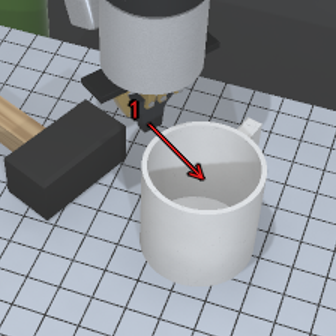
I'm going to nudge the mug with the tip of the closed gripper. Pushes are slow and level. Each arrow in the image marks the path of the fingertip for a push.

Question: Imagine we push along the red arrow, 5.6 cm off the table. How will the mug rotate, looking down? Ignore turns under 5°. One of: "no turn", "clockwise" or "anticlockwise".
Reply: no turn
